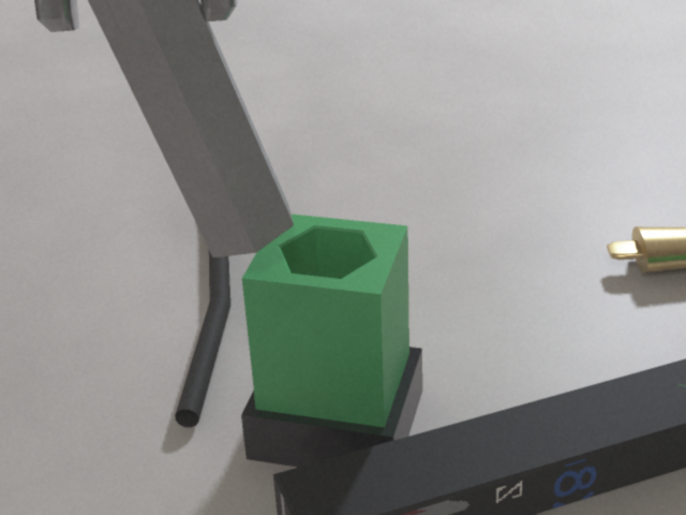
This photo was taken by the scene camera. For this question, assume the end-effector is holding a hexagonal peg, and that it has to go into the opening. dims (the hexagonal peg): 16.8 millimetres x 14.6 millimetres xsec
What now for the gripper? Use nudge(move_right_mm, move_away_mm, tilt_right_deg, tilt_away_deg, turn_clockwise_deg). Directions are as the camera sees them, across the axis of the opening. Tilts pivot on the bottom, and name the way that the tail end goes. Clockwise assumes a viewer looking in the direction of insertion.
nudge(12.7, 3.6, 17, -4, -6)
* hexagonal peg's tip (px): [252, 231]
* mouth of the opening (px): [327, 251]
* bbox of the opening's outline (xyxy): [281, 227, 373, 276]
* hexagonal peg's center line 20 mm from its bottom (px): [205, 129]
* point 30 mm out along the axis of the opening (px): [318, 95]
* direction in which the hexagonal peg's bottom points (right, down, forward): [0.34, 0.81, 0.48]
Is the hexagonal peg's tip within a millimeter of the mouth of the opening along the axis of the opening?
no
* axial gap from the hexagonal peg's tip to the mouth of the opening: 7 mm
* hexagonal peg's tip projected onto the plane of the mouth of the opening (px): [255, 268]
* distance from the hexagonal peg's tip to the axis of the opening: 13 mm
